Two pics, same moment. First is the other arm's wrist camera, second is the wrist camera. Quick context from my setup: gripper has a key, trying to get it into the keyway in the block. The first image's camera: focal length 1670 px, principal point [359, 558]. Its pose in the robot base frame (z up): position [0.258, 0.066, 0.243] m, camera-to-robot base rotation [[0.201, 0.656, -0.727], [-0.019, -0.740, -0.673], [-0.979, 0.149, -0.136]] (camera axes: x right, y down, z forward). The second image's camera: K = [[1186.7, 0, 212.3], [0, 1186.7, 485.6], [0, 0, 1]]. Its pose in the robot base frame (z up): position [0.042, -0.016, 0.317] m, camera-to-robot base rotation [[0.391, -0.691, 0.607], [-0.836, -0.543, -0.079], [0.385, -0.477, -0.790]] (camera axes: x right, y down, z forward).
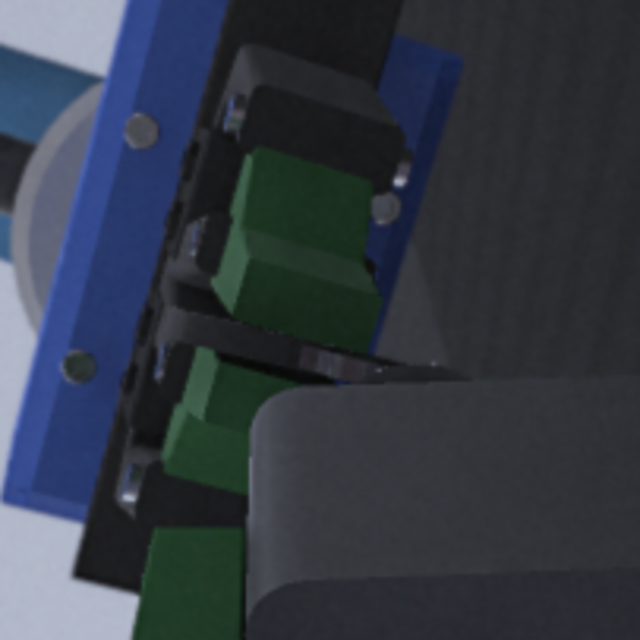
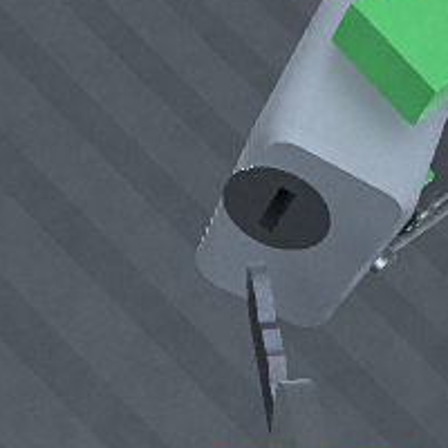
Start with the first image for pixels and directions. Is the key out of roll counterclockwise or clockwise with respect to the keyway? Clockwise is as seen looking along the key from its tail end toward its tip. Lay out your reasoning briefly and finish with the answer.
Across its tip, its midline runs from [375, 388] to [381, 366]
Matched to the keyway, that would run from [379, 389] to [377, 365]
So it's rolled about 18° counterclockwise
Answer: Counterclockwise

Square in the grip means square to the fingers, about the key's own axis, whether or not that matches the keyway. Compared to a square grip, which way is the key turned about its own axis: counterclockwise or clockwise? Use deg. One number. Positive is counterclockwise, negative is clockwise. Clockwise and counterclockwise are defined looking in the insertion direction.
-2

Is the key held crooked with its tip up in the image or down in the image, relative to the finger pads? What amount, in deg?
6 degrees up

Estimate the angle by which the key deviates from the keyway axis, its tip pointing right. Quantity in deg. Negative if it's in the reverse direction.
14

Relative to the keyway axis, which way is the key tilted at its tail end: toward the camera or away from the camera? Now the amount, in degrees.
22 degrees away

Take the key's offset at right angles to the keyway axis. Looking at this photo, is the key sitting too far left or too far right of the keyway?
It's sitting too far left.

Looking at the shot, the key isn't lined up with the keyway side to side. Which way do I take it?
Right
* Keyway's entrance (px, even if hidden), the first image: [413, 443]
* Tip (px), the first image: [378, 377]
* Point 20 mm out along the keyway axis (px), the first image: [398, 328]
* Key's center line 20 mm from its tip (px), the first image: [327, 361]
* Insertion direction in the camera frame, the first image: [0.04, 0.57, -0.82]
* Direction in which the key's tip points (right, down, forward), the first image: [0.23, 0.18, -0.96]
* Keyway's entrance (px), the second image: [276, 209]
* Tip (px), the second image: [255, 268]
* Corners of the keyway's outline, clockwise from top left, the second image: [280, 186], [296, 194], [272, 232], [257, 224]
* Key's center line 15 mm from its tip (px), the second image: [273, 368]
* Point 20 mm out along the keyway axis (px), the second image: [223, 333]
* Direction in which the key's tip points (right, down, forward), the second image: [-0.11, -0.84, 0.54]
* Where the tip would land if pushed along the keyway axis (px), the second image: [284, 200]
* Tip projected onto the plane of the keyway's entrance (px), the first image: [385, 445]

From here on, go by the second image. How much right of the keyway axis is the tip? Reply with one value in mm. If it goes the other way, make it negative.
0.4

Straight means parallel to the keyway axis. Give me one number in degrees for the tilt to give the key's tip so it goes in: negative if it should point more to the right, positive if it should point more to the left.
-24°

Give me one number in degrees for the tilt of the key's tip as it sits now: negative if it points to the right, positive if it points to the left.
+24°
